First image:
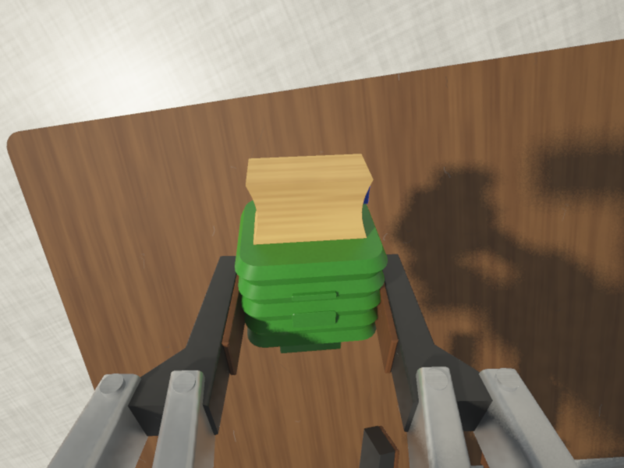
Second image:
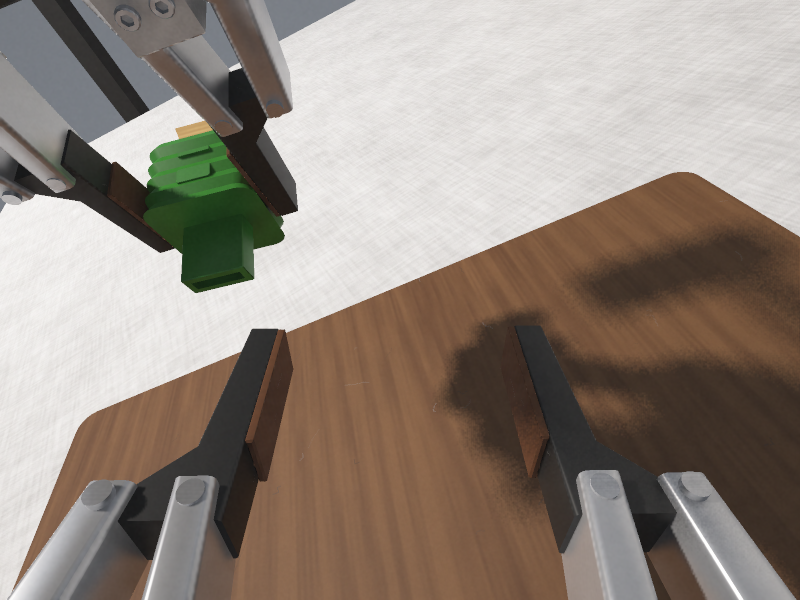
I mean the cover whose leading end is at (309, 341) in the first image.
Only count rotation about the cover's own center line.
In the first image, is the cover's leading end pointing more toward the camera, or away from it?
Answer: away
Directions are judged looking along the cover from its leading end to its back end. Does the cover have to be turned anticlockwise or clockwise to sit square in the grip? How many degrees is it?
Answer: 4° anticlockwise
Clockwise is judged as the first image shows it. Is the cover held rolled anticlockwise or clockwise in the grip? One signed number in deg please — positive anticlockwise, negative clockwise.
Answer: 4
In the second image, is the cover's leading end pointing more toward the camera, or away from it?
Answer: toward
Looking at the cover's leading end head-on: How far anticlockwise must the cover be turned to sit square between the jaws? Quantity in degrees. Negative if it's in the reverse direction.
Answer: 4
